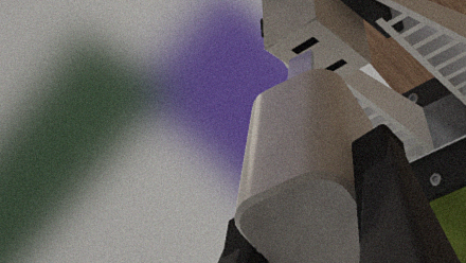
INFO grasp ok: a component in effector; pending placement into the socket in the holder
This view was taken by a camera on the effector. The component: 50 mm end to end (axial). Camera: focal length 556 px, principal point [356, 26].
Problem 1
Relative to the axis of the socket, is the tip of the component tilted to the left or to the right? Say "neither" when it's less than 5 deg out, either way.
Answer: neither

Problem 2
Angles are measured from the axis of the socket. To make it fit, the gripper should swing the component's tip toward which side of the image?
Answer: Left

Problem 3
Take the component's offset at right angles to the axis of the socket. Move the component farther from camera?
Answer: Yes

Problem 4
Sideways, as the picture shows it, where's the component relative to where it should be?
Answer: Too far left

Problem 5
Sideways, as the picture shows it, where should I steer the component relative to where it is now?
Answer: Further right

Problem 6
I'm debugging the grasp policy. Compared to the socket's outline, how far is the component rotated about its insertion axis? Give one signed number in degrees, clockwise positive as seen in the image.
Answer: 9.7°

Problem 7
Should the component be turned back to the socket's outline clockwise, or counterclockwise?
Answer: counterclockwise

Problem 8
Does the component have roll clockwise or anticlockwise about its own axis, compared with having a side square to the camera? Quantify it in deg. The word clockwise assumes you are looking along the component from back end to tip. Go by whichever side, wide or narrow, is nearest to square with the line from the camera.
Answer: Anticlockwise, 30.0 deg

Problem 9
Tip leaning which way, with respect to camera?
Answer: Away from the camera.

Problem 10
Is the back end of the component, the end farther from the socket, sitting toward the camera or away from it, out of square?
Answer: Toward the camera

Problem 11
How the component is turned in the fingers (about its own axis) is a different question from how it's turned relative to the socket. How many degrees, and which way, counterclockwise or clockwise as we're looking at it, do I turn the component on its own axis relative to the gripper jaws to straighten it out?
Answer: 9.7 degrees counterclockwise
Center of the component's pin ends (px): [314, 74]
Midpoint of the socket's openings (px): [320, 56]
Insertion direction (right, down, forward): [-0.14, -0.73, 0.67]
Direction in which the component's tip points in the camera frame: [-0.06, -0.48, 0.87]
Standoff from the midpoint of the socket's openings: 8.7 mm
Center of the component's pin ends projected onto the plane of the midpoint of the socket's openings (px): [311, 48]
